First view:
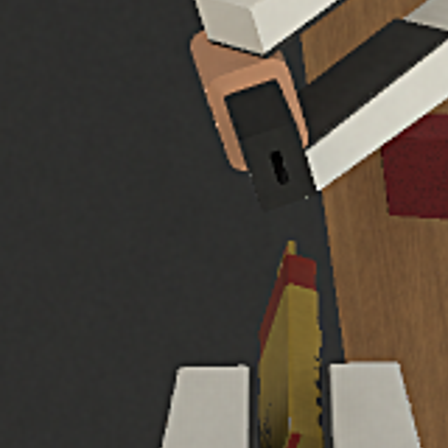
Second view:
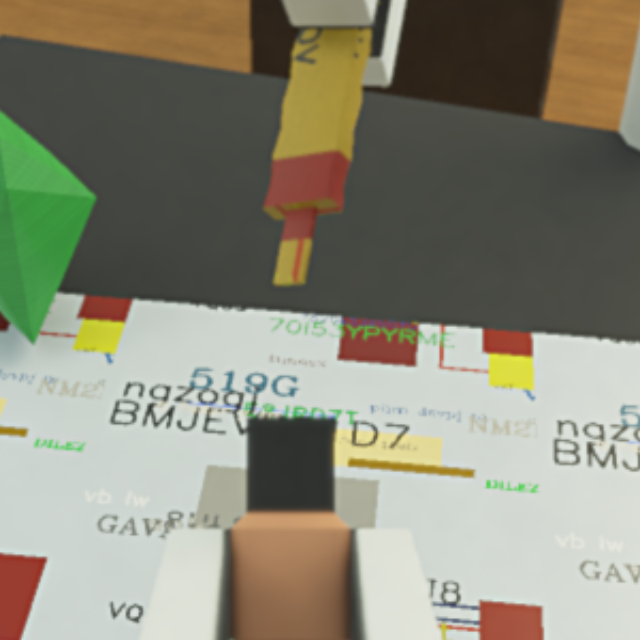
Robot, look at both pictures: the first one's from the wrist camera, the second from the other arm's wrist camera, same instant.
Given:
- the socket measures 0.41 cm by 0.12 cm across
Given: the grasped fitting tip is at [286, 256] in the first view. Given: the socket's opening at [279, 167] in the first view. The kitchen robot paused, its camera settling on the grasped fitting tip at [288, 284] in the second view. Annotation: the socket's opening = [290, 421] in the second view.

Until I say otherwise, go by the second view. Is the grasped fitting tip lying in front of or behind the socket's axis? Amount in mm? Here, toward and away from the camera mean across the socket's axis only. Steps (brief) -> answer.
The second view: tip at [288, 284], socket at [290, 421]
The first view: tip at [286, 256], socket at [279, 167]
Let g be the gap along the axis, d the offset away from the second view's camera, and s the offset to the right in the second view
s ≈ -0.2 mm
In the second view it looks 14.6 mm out along the axis: 0.99 g - 0.14 d = 14.6
In the first view it looks -2.5 mm across the axis (right is positive): -1.0 d + 0.06 s = -2.5
Solving: g = 15.1 mm, d = 2.5 mm
Answer: 2.5 mm behind
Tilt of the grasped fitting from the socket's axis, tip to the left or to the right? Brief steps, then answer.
Tip at [288, 284]
20 mm back along its center line: [319, 117]
If it were straight, that would be at [288, 102]
The difference has a component of 30.6 px to the right
At about 9.16 px/mm, that's 30.6 / 9.16 = 3.3 mm
Its back end leans asin(3.3 / 20) = 9° that way, so its tip points to the left
Answer: Left
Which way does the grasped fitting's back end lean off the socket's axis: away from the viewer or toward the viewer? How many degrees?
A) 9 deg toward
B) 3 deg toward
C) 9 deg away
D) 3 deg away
C
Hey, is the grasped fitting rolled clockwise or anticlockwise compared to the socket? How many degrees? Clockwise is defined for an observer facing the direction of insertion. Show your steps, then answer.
Across its tip, its midline runs from [274, 285] to [302, 282]
Matched to the socket, that would run from [272, 281] to [305, 286]
So it's rolled about 33° clockwise
Answer: 33 deg clockwise
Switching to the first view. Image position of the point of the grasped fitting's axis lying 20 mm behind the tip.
[288, 361]
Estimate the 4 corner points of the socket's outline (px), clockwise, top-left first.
[268, 153], [279, 149], [289, 182], [279, 186]
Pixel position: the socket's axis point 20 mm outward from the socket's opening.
[322, 274]
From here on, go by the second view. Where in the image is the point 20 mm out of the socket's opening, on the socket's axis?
[290, 232]
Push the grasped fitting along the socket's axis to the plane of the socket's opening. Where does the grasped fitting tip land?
[288, 424]
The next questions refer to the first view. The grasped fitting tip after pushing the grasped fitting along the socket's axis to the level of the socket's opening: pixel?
[256, 177]
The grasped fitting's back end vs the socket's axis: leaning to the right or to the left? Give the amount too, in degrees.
8 deg left
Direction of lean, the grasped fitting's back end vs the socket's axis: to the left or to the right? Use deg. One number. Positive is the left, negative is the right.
8
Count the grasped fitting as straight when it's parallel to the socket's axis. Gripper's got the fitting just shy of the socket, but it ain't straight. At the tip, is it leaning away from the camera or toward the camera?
Away
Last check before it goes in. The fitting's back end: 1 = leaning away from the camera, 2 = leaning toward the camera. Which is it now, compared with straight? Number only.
2
